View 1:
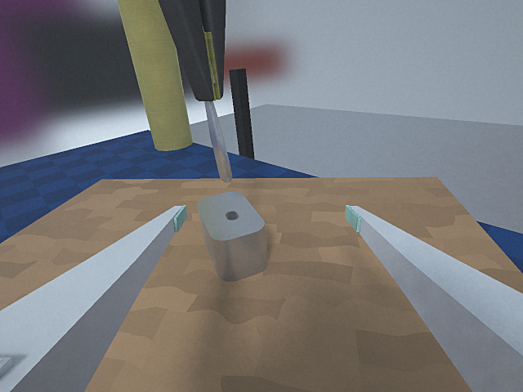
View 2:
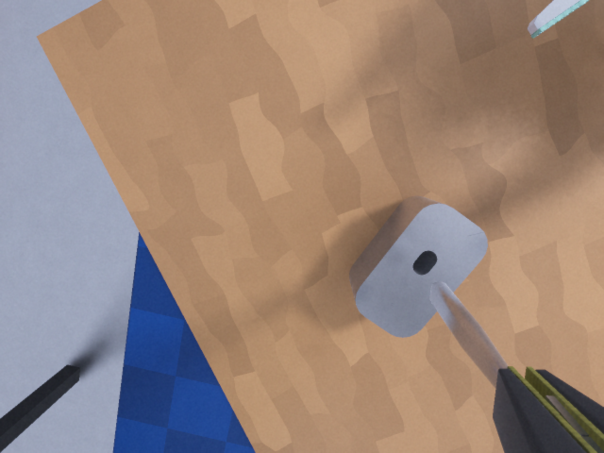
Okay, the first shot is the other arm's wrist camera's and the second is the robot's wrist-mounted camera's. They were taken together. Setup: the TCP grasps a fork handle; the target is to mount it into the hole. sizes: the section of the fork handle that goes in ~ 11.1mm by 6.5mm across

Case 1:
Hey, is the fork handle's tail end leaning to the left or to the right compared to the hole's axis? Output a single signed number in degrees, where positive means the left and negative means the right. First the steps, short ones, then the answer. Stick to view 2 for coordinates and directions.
Leading end at [435, 288]
30 mm back along its center line: [464, 328]
If it were straight, that would be at [464, 321]
The difference has a component of 0.6 px to the right
At about 2.86 px/mm, that's 0.6 / 2.86 = 0.2 mm
Its tail end leans asin(0.2 / 30) = 0° that way
=> 0

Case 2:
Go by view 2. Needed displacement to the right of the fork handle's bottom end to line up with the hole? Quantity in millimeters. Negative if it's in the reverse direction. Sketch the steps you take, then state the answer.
Leading end at [435, 288], hole at [425, 262]
Gap along the axis ≈ 27.8 mm
Pushed straight in, it lands at [416, 268]
Its miss has a component of 7.6 px to the left
Scale that way ≈ 1.92 px/mm
Offset = 7.6 / 1.92 = 4.0 mm
=> 4.0

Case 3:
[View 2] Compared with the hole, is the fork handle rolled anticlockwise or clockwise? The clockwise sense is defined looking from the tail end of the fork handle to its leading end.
anticlockwise

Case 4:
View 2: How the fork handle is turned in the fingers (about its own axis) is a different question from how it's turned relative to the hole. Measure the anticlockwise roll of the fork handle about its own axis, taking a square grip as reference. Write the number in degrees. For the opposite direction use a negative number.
-5

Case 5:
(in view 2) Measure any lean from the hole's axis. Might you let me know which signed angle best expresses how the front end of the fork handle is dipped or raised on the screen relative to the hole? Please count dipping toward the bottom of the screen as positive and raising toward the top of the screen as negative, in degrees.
-5°

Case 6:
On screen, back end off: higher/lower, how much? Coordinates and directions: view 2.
Lower, 5°

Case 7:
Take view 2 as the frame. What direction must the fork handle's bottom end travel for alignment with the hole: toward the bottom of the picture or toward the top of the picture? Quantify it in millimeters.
up, 3.3 mm

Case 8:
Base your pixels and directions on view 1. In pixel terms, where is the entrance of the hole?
[232, 215]

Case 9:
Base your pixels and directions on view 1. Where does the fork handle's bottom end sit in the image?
[227, 181]

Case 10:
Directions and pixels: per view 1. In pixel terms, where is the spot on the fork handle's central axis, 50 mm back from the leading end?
[212, 115]

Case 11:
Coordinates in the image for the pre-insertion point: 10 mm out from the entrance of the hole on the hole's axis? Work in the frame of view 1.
[230, 204]

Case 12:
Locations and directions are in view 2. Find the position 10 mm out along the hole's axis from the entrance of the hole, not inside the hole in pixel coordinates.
[431, 269]

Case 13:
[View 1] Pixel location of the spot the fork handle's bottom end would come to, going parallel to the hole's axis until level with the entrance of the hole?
[231, 212]

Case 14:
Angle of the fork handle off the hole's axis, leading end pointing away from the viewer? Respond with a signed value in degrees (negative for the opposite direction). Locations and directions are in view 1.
-3

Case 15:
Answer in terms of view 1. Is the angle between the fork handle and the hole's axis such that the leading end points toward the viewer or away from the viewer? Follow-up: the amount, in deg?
toward, 3°
